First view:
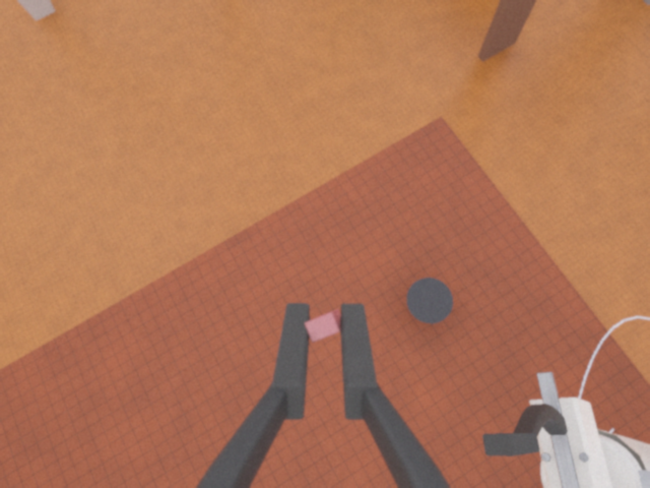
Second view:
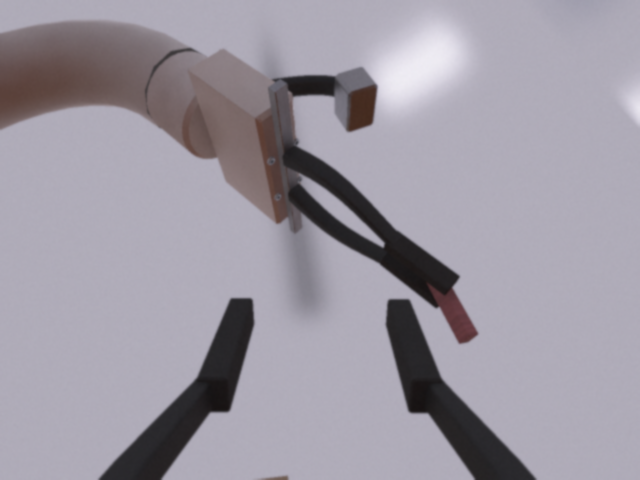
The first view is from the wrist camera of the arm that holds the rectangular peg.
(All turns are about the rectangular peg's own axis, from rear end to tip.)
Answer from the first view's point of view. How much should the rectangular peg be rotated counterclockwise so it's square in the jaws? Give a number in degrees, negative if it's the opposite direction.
-22
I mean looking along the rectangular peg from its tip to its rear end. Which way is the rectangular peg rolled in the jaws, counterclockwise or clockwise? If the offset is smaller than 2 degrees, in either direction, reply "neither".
Clockwise
